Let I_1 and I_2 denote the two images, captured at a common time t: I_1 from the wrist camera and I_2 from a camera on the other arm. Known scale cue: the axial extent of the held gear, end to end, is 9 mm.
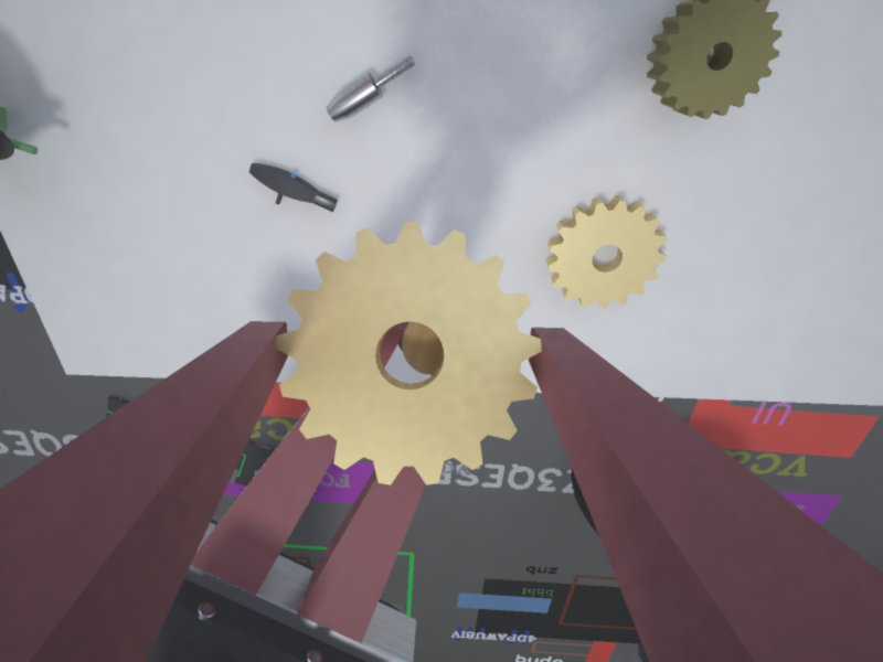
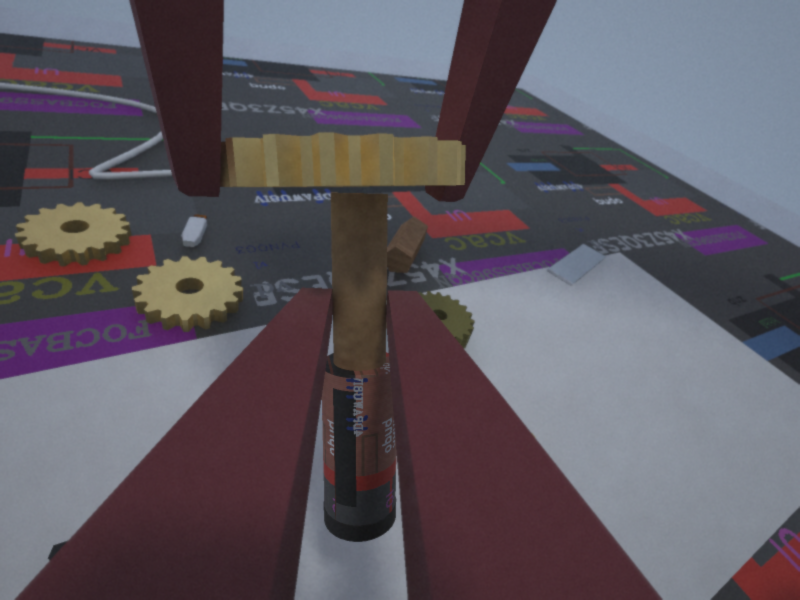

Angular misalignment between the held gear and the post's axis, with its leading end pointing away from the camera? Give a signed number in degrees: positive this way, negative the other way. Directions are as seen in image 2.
0
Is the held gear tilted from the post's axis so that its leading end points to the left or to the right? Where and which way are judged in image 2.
Right
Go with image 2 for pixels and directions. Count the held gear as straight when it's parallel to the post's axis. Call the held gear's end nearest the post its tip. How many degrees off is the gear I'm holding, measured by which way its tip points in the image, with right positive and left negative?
2°
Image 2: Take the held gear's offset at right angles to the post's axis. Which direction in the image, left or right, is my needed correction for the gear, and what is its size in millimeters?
Right, 3.4 mm
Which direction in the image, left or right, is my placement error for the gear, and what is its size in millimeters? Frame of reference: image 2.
Left, 3.4 mm
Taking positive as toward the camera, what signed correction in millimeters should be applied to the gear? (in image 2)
-3.3 mm
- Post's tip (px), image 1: x=431, y=345
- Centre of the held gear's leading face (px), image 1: x=411, y=351
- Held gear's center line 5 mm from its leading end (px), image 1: x=410, y=354
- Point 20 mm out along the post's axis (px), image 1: x=434, y=355
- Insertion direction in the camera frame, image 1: [-0.07, -0.06, 1.00]
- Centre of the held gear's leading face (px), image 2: x=344, y=186
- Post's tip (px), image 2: x=359, y=193
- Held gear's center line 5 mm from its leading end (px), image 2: x=343, y=163
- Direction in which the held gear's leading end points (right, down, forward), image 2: [0.01, 0.97, 0.24]
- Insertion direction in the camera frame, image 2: [-0.02, 0.97, 0.24]
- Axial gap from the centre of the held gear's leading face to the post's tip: 1.6 mm
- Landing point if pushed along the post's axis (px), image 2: x=344, y=193
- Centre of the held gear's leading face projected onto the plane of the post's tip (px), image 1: x=411, y=351
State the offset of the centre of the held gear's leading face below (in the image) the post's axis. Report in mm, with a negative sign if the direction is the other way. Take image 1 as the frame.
1.3
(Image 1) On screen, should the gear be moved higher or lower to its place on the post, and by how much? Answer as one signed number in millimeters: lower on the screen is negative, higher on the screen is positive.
+1.3 mm
